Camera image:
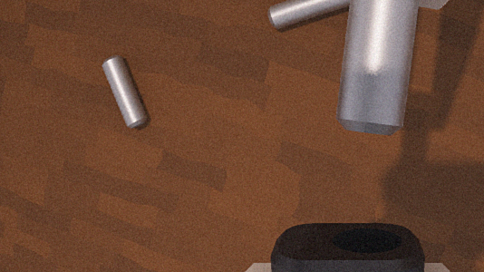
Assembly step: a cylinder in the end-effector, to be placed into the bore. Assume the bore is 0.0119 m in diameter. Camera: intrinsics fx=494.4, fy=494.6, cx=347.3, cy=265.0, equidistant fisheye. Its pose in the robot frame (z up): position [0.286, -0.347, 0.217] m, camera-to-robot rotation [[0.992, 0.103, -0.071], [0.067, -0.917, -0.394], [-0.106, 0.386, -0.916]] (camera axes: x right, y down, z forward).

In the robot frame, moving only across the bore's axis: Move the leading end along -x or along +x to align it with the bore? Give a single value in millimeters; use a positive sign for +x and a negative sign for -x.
0
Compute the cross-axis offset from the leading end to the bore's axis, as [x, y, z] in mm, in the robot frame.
[0.0, 0.0, -1.0]
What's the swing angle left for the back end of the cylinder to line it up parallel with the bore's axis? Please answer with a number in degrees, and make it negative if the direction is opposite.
+7
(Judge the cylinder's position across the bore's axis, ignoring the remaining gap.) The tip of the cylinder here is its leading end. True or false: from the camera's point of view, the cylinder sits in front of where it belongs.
True
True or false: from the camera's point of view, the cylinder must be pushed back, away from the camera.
True
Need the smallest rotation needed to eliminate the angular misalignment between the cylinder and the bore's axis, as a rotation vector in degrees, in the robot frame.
[7, 0, 6]
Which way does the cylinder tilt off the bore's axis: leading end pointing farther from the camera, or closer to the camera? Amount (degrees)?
Closer, 6 deg
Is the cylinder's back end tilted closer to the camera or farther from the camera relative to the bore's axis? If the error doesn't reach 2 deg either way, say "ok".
Farther
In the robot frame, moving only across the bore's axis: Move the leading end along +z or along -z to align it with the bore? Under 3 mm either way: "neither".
neither
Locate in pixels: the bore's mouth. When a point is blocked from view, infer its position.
(367, 240)
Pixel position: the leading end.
(368, 132)
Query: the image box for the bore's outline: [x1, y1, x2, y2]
[332, 228, 401, 253]
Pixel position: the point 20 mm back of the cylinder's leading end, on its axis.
(383, 9)
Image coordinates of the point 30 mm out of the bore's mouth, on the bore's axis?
(369, 59)
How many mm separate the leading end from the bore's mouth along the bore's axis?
19 mm
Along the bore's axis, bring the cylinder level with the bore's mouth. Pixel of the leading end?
(366, 242)
